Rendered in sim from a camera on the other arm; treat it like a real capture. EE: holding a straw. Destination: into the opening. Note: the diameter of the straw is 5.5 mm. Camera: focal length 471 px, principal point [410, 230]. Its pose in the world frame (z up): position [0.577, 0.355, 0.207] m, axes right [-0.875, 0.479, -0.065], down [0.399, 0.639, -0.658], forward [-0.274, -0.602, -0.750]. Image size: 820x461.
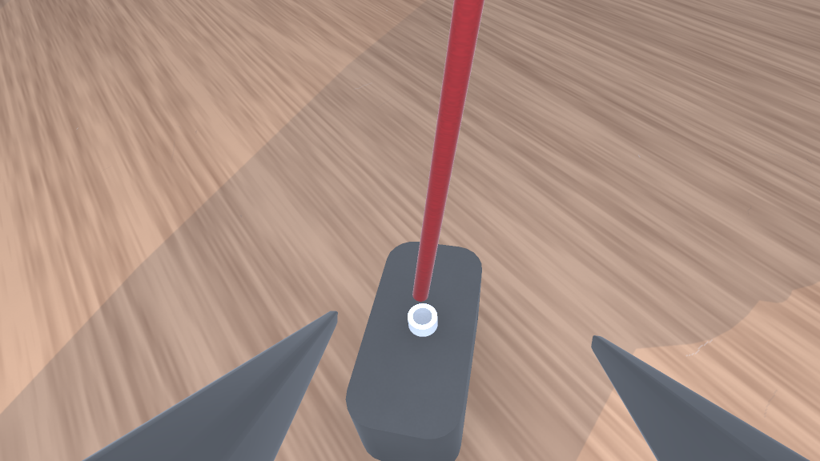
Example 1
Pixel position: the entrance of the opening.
[422, 316]
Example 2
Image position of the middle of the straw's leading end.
[420, 294]
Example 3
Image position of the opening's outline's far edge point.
[421, 307]
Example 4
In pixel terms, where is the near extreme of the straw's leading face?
[420, 301]
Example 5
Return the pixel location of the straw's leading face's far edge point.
[419, 288]
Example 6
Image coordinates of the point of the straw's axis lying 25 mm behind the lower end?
[427, 252]
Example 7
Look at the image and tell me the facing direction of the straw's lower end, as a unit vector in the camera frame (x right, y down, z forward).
[-0.07, 0.63, 0.77]
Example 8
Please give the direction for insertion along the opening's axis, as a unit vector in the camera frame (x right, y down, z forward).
[0.07, 0.66, 0.75]
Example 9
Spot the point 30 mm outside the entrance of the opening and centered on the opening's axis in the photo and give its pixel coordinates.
[418, 266]
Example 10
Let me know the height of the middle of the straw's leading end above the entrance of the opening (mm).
11.4
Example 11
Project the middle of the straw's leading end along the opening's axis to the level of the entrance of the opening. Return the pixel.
[421, 312]
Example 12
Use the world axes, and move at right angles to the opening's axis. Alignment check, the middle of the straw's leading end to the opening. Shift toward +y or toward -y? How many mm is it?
1.6 mm +y
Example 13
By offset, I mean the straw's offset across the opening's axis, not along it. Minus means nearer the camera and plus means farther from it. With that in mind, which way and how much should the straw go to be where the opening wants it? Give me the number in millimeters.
-1.8 mm
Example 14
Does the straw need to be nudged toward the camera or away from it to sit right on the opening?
Toward it
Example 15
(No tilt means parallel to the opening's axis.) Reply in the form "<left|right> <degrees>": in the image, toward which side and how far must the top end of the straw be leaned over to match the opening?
left 8
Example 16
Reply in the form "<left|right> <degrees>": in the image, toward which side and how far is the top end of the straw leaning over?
right 8
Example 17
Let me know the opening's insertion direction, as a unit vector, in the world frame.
[0.00, 0.00, -1.00]
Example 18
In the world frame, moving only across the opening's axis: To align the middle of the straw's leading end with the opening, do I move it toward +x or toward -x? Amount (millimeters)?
0.7 mm +x
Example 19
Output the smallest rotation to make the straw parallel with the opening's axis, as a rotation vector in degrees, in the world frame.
[6, 6, 0]
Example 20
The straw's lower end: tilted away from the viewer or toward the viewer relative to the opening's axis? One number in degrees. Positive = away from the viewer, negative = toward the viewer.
3
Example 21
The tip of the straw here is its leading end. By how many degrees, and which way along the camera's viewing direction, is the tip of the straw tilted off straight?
3° away from the camera
